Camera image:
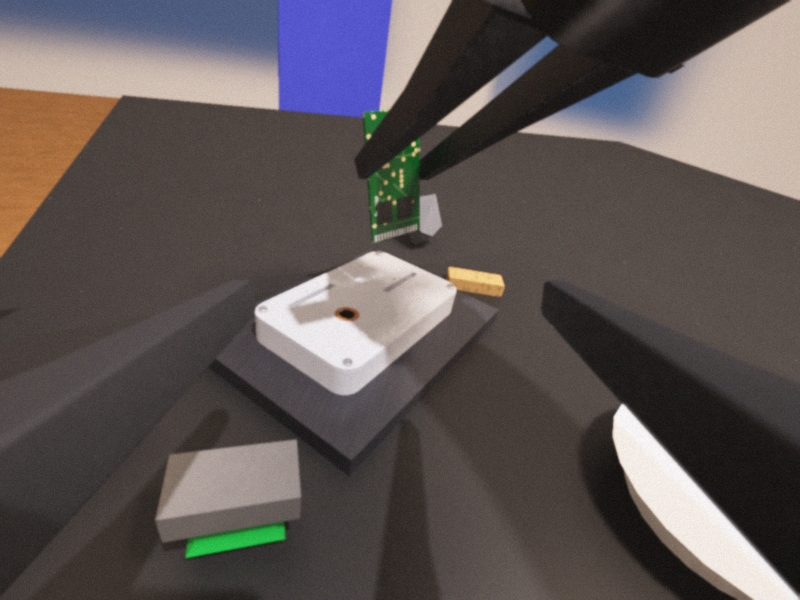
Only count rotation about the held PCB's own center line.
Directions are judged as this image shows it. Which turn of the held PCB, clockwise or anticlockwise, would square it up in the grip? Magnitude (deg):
Anticlockwise, 1°
